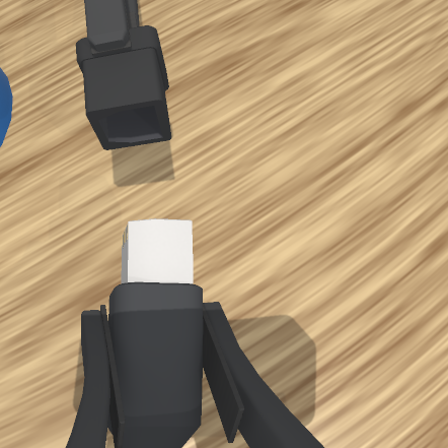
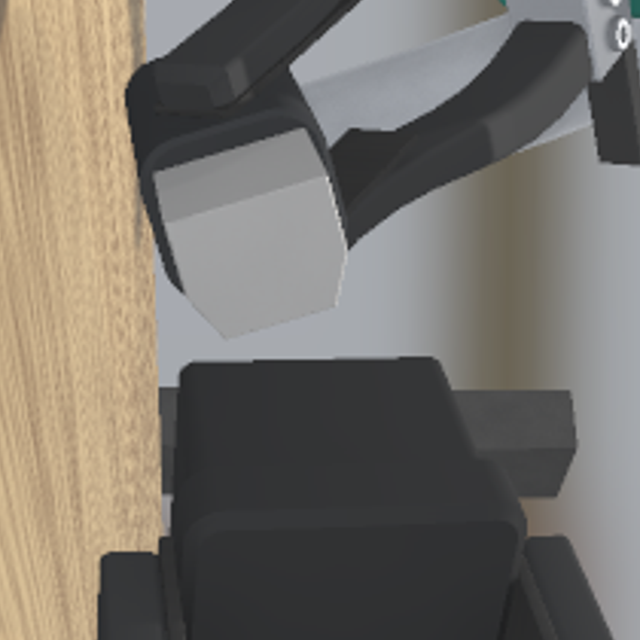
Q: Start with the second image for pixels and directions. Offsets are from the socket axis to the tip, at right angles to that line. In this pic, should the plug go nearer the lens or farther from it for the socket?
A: Farther
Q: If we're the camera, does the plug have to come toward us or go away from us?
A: away from us
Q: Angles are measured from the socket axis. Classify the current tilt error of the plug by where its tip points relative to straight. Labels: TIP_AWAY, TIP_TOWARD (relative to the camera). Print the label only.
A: TIP_TOWARD
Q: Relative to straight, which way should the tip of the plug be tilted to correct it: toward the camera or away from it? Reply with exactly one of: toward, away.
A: away
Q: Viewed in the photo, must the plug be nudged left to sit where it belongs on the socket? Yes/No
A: Yes
